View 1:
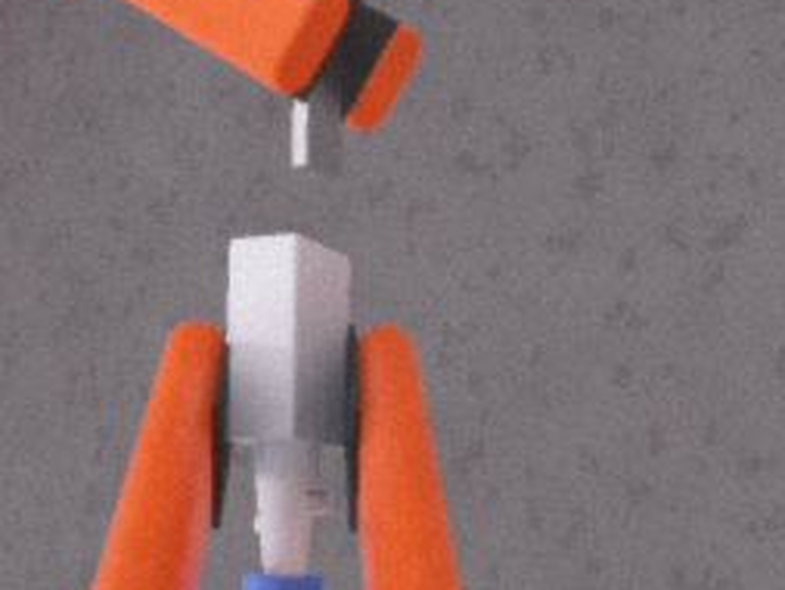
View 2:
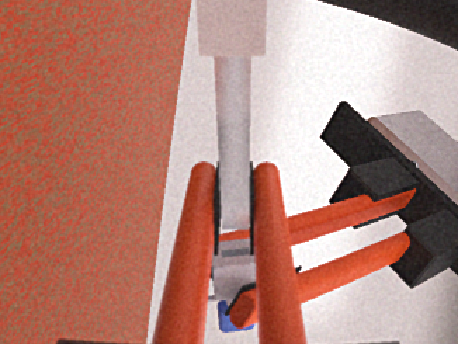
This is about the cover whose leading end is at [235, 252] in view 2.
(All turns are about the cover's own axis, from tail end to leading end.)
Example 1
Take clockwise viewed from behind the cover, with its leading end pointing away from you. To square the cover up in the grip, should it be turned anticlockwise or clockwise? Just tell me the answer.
clockwise
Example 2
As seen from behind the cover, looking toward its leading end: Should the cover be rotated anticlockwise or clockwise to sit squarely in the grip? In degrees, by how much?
28° clockwise
